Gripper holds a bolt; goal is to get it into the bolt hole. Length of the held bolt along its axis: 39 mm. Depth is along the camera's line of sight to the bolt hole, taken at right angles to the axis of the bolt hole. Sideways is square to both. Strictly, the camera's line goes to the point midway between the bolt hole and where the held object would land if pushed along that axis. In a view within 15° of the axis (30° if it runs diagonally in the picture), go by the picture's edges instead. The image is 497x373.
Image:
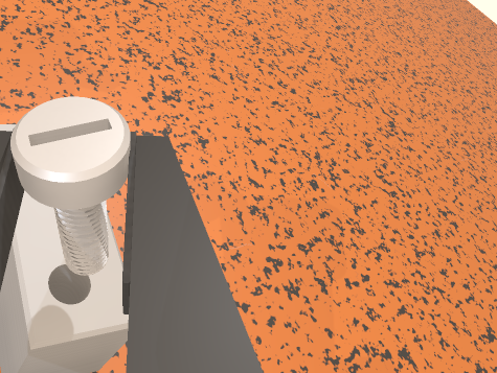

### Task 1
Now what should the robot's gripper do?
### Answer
Swing the bolt's top 18° to the right and 8° away from the viewer, pivoting on its tip. Move the bolt 1 mm away from the viewer. Then slide it straight in.

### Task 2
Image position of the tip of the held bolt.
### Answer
(87, 256)

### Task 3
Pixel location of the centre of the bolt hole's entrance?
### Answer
(69, 283)

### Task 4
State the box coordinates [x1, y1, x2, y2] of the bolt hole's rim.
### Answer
[48, 263, 90, 304]

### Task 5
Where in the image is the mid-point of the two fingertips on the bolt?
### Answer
(78, 149)

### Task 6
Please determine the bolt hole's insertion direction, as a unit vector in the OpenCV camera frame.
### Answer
[-0.39, 0.62, 0.68]

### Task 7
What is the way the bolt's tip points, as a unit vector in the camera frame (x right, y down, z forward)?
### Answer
[-0.05, 0.66, 0.75]

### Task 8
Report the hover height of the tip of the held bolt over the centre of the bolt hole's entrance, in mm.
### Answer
15

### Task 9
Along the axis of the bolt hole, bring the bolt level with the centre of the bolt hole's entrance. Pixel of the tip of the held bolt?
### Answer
(69, 286)

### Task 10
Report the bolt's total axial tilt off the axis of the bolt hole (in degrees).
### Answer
20
